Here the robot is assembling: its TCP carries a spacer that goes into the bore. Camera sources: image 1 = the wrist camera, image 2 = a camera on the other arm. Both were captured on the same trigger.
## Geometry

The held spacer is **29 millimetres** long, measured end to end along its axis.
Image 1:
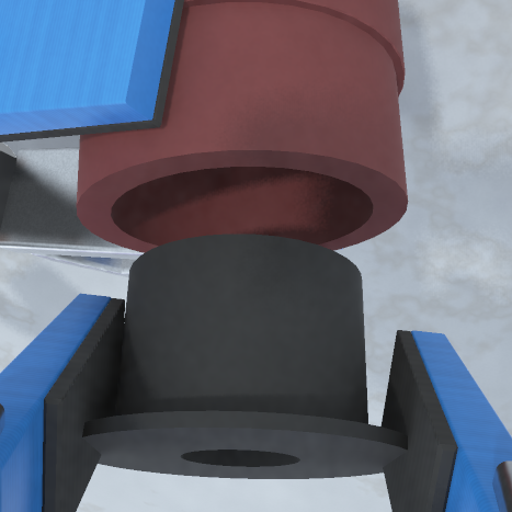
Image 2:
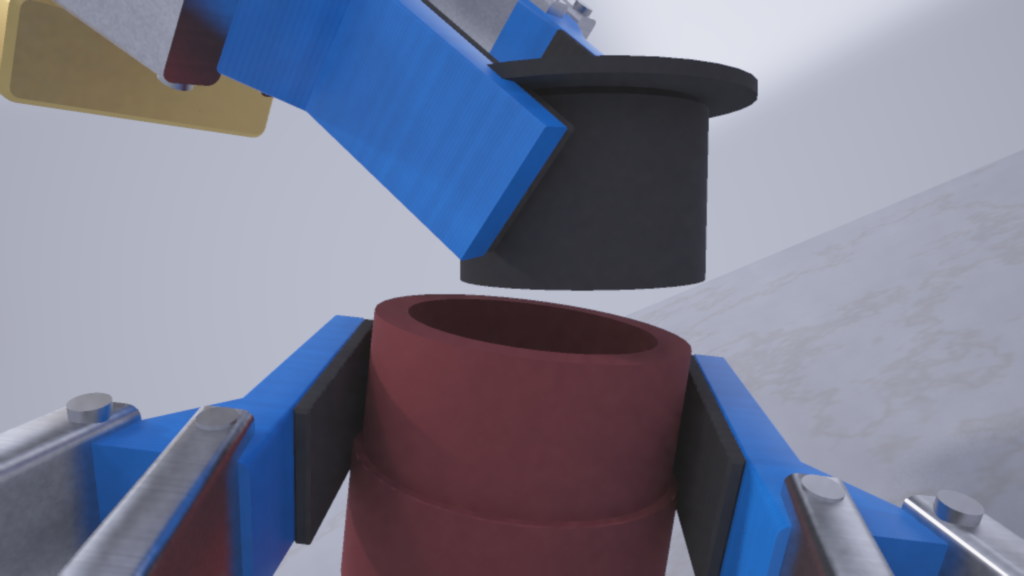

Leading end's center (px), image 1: [245, 282]
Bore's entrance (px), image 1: [242, 218]
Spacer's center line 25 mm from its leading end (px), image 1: [241, 432]
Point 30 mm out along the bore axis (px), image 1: [246, 404]
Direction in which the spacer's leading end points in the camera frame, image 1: [0.03, -0.91, 0.42]
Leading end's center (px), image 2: [580, 277]
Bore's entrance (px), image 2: [532, 322]
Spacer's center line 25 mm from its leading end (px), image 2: [580, 122]
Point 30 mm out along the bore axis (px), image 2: [555, 145]
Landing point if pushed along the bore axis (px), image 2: [573, 331]
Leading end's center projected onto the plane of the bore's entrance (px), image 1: [244, 232]
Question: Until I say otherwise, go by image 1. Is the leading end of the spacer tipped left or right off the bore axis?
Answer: Right
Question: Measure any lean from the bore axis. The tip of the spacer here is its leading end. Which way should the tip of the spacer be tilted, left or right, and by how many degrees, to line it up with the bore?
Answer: Left, 3 degrees
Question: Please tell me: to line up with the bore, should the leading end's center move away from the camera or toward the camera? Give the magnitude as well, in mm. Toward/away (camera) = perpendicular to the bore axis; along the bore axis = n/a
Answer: Toward, 7.6 mm
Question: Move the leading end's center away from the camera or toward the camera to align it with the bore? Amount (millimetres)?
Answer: Toward, 7.6 mm
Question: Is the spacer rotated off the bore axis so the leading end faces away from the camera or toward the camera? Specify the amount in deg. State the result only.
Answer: Away, 7°
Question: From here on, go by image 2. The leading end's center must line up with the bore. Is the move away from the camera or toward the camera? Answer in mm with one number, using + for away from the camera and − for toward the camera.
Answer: 3.2
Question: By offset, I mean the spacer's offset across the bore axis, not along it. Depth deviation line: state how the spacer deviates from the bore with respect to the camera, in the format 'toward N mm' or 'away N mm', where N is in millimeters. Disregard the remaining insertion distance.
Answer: toward 3.2 mm
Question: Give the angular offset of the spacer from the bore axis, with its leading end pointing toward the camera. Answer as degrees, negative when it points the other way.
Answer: 1
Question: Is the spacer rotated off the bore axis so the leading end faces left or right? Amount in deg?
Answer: Right, 8°
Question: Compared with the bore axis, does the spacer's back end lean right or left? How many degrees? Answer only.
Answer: Left, 8°
